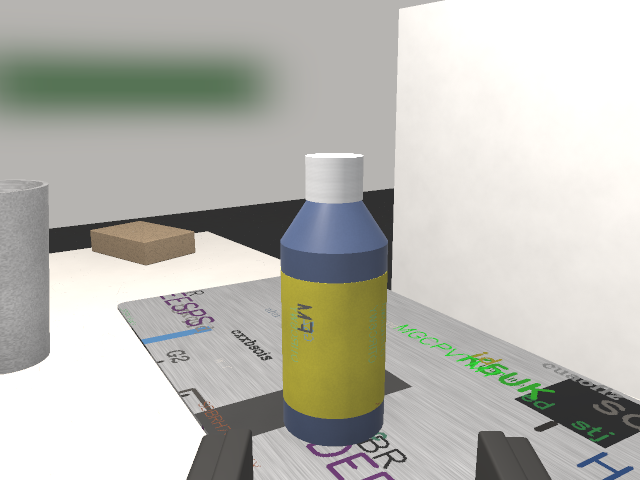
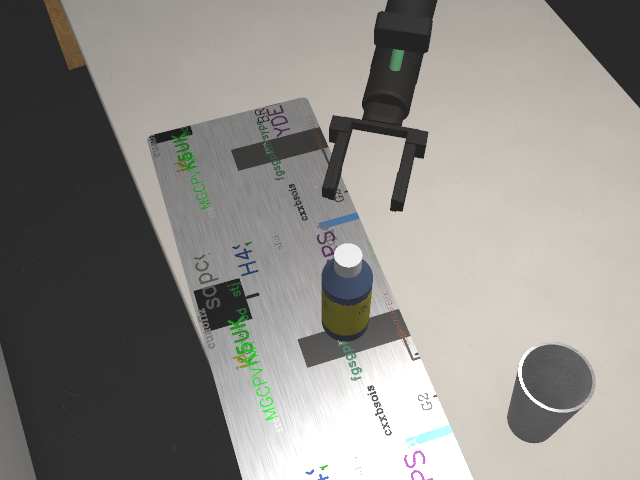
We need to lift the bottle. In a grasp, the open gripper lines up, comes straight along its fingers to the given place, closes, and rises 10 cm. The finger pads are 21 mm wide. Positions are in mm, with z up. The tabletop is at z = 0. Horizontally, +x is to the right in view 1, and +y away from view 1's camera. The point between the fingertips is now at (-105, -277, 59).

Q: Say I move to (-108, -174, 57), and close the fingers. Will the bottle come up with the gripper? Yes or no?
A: No

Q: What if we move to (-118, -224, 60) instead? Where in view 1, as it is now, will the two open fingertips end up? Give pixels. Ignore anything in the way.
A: (235, 377) and (406, 378)

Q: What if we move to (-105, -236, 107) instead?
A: (262, 269) and (452, 270)

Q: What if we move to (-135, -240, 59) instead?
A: (180, 402) and (363, 403)
